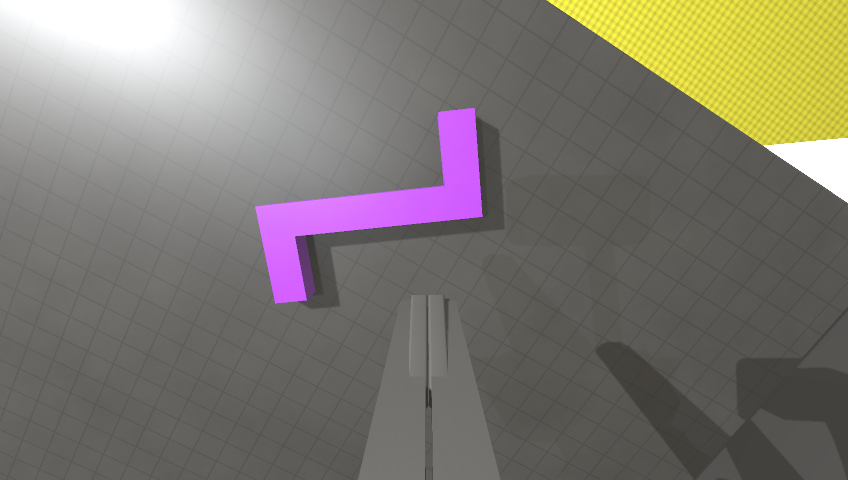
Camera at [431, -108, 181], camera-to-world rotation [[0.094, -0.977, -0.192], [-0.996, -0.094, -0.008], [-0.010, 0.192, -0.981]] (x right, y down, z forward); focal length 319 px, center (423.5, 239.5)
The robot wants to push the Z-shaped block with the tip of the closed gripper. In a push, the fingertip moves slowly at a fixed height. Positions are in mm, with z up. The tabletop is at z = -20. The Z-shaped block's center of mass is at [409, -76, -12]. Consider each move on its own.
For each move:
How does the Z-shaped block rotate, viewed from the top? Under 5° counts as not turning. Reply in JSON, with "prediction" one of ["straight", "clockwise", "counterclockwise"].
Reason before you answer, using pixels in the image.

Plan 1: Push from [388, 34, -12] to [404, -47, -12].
Center of mass: [371, 210]
Path: [191, 227] to [323, 213]
Looking along the push, its line passes 1 mm left of the center of mass.
That leaves almost no lever to turn it.
Answer: {"prediction": "straight"}

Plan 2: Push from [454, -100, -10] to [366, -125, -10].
Center of mass: [371, 210]
Path: [418, 135] to [444, 286]
Looking along the push, its line passes 36 mm left of the center of mass.
Pushing on the left turns it clockwise.
Answer: {"prediction": "clockwise"}

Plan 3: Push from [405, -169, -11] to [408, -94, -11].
Center of mass: [371, 210]
Path: [523, 230] to [401, 214]
The line of the push goes through the center of mass.
The fingertip meets that side 76° from head-on, so it slides along it, and the force ends up right of the center of mass.
That turns it counterclockwise.
Answer: {"prediction": "counterclockwise"}

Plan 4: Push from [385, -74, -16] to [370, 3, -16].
Center of mass: [371, 210]
Path: [366, 246] to [245, 259]
Looking along the push, its line passes 23 mm left of the center of mass.
Pushing on the left turns it clockwise.
Answer: {"prediction": "clockwise"}

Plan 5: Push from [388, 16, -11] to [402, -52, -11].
Center of mass: [371, 210]
Path: [219, 229] to [331, 217]
Looking along the push, its line passes 2 mm right of the center of mass.
That leaves almost no lever to turn it.
Answer: {"prediction": "straight"}

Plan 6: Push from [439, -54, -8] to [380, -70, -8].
Center of mass: [371, 210]
Path: [335, 155] to [357, 256]
Looking along the push, its line passes 13 mm right of the center of mass.
Pushing on the right turns it counterclockwise.
Answer: {"prediction": "counterclockwise"}
